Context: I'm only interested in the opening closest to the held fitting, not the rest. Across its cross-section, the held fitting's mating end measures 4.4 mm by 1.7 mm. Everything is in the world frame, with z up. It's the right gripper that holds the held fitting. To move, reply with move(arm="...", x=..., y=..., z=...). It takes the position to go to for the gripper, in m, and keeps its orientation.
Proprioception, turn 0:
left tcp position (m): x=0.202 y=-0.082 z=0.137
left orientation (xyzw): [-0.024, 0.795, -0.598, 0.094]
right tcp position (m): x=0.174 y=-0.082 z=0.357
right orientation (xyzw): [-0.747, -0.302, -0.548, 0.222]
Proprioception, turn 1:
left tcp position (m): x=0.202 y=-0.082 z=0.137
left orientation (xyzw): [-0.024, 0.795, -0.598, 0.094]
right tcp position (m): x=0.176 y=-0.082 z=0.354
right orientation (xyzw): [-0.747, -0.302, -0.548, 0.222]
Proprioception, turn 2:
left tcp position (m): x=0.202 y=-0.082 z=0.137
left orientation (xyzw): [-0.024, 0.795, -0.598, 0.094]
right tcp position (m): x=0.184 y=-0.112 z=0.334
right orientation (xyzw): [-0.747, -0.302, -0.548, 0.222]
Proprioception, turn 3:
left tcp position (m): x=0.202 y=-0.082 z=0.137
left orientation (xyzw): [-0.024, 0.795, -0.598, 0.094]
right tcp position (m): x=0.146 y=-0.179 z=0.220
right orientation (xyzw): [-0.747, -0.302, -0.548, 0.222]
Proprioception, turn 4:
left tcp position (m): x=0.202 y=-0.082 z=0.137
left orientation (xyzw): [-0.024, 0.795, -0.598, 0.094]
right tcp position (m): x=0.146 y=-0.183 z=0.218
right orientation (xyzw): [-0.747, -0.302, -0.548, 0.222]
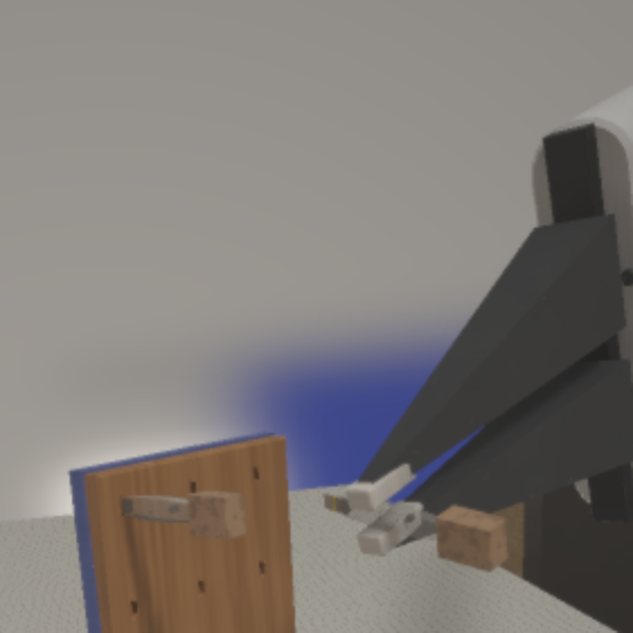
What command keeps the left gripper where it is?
move(arm="left", x=0.202, y=-0.082, z=0.137)
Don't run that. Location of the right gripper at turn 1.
x=0.176 y=-0.082 z=0.354
